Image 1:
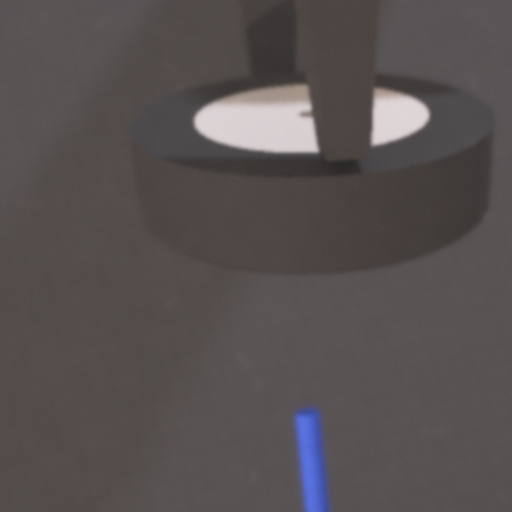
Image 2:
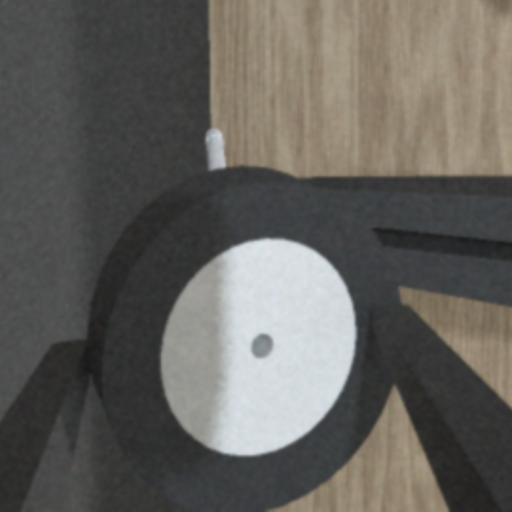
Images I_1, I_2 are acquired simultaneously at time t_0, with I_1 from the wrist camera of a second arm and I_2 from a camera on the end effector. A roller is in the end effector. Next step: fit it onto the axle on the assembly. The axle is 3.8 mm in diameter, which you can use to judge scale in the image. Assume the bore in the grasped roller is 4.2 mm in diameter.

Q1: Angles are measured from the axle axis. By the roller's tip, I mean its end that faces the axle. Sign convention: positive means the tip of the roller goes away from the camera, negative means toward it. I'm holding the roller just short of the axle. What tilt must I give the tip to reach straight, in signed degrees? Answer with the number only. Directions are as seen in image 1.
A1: -18

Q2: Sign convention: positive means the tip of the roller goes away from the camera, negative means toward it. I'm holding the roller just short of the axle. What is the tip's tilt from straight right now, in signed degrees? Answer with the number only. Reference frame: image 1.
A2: 18

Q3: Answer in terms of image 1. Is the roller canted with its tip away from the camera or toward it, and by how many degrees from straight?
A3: Tip away from the camera, 18°

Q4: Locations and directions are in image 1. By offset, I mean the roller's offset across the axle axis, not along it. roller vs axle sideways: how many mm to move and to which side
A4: 4.6 mm, left

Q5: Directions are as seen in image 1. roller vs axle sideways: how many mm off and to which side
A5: 4.6 mm, right

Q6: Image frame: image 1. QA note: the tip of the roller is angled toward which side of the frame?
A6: Left
